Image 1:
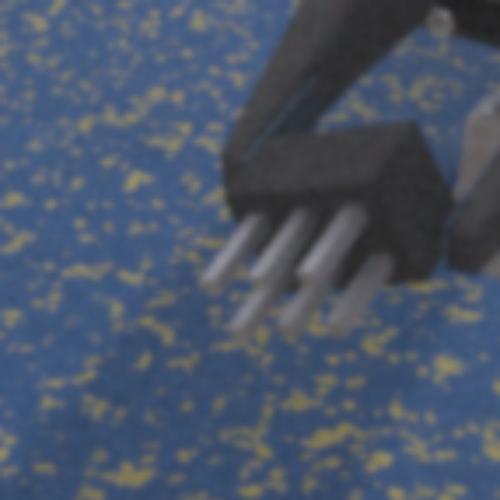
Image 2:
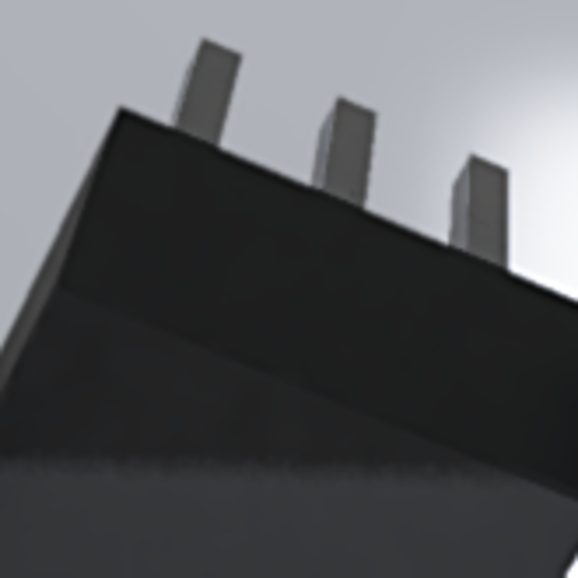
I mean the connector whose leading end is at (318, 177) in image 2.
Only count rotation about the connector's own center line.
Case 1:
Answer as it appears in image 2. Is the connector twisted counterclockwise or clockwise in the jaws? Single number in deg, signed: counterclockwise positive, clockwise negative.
-25.7

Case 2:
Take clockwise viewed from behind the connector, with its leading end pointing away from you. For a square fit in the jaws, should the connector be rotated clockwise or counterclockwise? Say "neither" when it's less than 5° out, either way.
counterclockwise

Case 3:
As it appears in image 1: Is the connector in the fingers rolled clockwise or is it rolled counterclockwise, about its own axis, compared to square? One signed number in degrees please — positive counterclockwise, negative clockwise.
+25.7

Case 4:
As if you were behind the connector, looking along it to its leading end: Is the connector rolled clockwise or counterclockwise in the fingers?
clockwise
